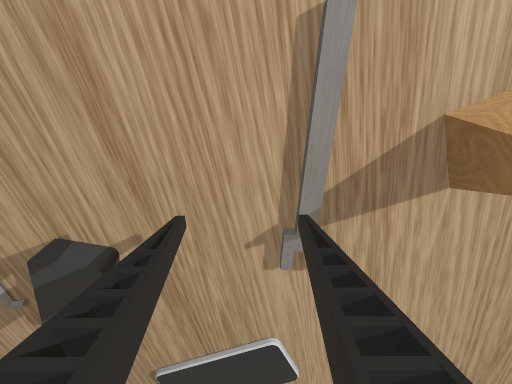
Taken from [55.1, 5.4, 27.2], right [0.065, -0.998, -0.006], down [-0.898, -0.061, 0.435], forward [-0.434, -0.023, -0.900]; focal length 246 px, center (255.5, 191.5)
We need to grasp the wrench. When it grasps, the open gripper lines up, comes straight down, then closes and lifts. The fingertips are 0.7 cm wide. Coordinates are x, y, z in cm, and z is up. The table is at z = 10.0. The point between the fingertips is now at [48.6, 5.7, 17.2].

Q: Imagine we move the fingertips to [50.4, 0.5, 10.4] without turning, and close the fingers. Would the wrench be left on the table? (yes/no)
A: no

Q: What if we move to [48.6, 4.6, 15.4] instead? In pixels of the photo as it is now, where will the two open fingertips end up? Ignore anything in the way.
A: [214, 205] and [313, 204]

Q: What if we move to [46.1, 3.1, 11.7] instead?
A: [243, 211] and [317, 211]

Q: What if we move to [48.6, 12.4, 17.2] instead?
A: [45, 213] and [158, 212]

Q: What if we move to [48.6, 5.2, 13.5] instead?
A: [208, 189] and [296, 188]

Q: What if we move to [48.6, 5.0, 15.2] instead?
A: [208, 202] and [305, 201]

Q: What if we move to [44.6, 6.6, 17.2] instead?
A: [174, 282] and [272, 281]

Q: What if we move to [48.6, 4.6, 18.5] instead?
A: [202, 240] and [328, 238]

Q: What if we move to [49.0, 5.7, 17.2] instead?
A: [185, 215] and [299, 214]
